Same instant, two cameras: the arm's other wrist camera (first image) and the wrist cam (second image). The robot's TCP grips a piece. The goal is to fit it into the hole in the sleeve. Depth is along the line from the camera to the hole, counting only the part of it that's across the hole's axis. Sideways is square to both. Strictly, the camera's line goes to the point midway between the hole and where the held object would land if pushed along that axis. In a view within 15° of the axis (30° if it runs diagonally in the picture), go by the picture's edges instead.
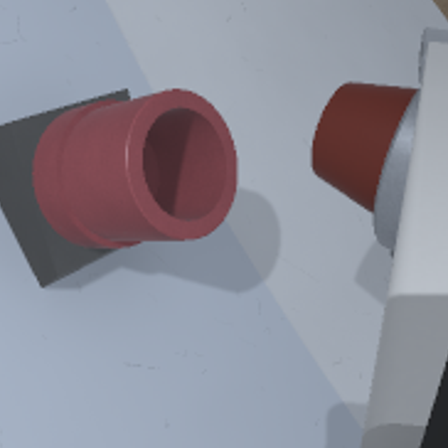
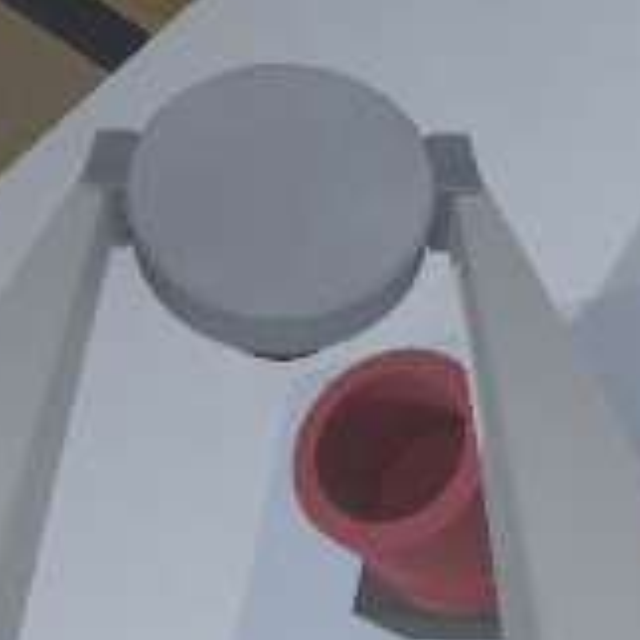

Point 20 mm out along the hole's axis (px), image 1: [239, 156]
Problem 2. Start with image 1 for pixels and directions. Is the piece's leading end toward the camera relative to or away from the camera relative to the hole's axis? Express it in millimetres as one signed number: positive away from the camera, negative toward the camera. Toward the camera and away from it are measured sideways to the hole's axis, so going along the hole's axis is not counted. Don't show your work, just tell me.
8.7
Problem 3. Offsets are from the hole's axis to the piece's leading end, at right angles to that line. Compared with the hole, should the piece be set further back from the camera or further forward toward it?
Further forward
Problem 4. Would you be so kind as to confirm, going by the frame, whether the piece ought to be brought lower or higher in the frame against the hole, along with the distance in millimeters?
Lower, 2.8 mm
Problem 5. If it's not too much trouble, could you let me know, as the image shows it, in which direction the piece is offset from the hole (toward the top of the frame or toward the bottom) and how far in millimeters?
Toward the top of the frame, 2.8 mm
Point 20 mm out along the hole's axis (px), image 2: [343, 405]
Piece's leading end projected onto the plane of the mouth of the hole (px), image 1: [207, 150]
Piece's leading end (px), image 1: [337, 130]
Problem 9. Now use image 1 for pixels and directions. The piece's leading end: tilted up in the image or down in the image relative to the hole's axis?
Up
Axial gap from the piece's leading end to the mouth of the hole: 45.1 mm
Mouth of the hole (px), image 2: [388, 445]
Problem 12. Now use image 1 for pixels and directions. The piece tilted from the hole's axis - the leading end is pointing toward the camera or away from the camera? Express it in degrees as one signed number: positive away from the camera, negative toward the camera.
-10
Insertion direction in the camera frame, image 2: [0.52, 0.58, 0.62]
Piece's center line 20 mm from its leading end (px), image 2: [280, 225]
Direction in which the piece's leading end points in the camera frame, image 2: [0.06, 0.63, 0.77]
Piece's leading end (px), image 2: [280, 293]
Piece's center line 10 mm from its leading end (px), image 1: [373, 143]
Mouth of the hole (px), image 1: [186, 163]
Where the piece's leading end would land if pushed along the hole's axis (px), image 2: [390, 402]
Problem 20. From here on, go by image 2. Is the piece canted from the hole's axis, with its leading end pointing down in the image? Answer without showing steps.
Yes
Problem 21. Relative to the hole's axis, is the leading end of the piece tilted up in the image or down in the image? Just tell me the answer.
Down
